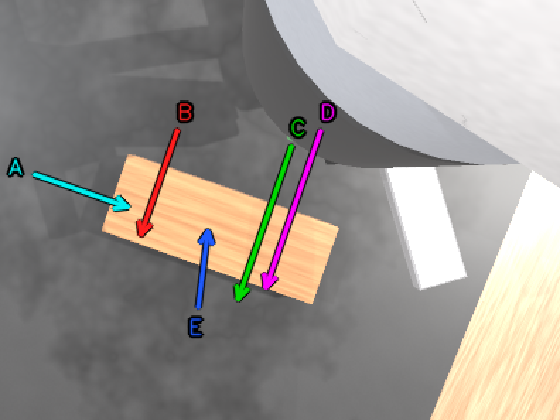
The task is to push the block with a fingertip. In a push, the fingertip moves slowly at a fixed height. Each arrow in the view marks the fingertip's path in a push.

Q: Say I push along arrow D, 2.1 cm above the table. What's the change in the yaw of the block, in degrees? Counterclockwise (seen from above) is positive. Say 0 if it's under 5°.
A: -46
